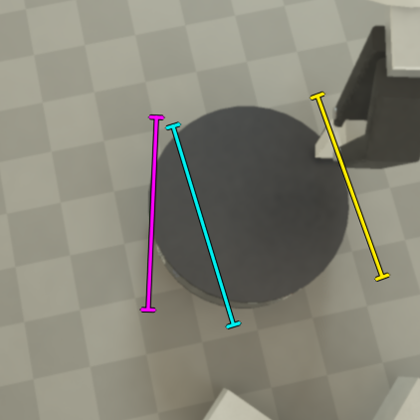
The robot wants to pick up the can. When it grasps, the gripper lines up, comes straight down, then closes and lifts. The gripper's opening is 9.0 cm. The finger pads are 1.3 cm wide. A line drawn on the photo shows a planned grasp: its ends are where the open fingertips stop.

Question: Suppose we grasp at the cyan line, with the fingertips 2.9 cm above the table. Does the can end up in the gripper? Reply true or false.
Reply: true
